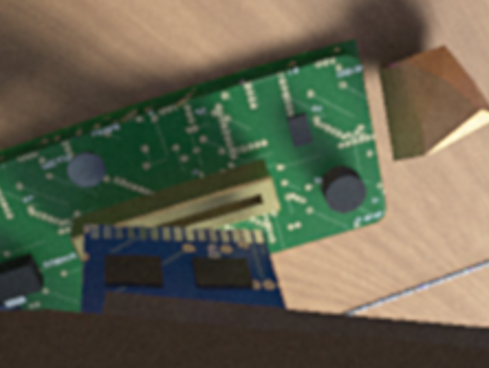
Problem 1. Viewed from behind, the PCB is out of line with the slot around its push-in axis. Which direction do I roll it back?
Counterclockwise

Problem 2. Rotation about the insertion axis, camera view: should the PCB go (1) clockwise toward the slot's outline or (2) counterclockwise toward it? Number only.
2

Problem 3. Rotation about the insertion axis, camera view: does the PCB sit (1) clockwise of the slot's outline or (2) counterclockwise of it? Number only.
1
